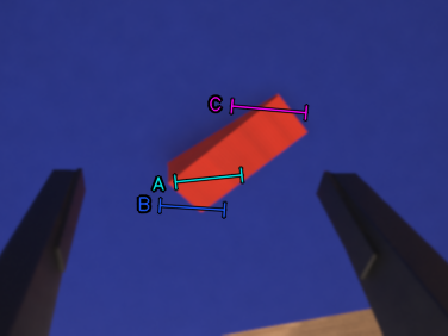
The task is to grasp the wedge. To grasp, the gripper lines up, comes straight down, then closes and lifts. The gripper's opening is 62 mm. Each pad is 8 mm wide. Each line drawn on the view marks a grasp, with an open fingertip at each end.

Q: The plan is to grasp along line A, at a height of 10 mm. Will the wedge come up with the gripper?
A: No.
